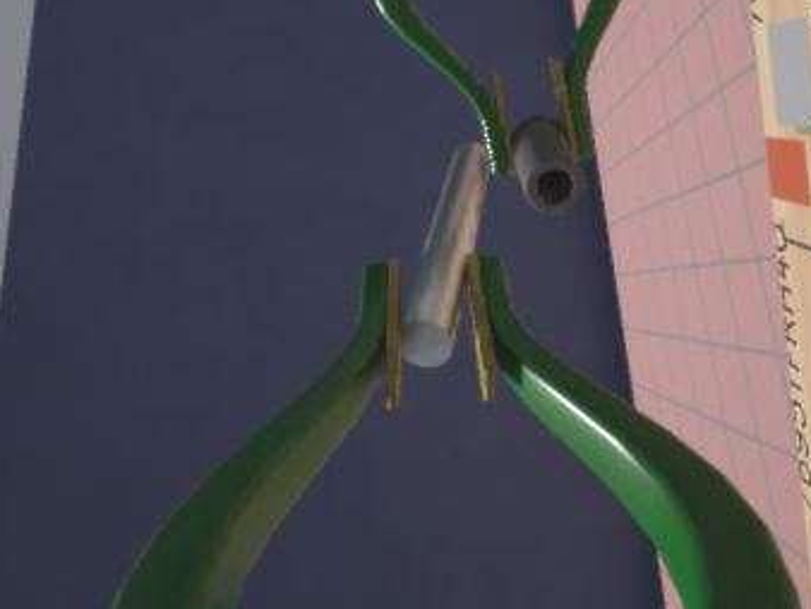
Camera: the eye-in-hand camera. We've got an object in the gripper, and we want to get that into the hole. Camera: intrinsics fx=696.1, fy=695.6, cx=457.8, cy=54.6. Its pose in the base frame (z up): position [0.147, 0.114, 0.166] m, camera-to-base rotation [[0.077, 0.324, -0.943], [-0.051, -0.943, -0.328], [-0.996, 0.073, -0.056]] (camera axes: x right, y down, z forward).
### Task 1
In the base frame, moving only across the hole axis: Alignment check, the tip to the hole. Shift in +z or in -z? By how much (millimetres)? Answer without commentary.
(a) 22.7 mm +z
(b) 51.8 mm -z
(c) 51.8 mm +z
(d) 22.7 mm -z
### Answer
d

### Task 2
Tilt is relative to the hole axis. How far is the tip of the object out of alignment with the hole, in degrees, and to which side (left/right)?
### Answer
12 degrees, right

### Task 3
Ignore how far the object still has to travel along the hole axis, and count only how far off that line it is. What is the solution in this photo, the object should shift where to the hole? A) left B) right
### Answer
B

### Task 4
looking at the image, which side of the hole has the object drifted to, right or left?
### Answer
left

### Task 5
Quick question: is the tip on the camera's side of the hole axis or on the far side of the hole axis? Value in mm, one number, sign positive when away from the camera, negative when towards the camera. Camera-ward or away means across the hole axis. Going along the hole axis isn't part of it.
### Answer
-16.4

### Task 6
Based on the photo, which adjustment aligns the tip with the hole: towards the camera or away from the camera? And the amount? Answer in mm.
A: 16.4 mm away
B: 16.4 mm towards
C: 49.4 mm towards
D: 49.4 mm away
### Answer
A

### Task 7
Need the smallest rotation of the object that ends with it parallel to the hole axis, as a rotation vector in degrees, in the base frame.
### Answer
[0, 12, -1]

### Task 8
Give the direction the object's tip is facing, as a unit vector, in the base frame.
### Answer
[-0.98, -0.01, -0.22]

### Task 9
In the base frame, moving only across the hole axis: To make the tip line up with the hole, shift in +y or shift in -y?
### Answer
-y

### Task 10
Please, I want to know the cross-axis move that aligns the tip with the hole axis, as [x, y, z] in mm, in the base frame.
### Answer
[0.1, -11.3, -22.7]

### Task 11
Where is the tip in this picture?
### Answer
(472, 159)

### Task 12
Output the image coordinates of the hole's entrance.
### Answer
(555, 186)

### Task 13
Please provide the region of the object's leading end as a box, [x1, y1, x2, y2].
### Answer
[454, 142, 491, 176]

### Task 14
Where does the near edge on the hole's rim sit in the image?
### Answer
(550, 170)

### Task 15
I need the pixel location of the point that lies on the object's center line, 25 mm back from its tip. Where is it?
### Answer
(459, 208)

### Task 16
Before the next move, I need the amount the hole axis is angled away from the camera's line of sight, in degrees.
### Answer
32

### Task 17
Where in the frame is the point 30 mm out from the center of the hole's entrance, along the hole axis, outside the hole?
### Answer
(580, 250)

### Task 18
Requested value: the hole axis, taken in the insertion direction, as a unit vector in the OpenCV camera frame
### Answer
[-0.07, -0.32, 0.94]

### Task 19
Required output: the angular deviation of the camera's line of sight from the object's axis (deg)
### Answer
28

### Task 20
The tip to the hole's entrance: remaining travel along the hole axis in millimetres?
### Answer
1.2 mm

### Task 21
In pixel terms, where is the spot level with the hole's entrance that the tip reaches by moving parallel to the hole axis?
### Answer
(472, 157)

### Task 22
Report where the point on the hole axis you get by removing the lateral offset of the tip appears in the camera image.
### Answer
(555, 189)

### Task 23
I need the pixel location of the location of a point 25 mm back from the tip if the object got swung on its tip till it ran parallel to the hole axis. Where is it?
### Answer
(482, 208)
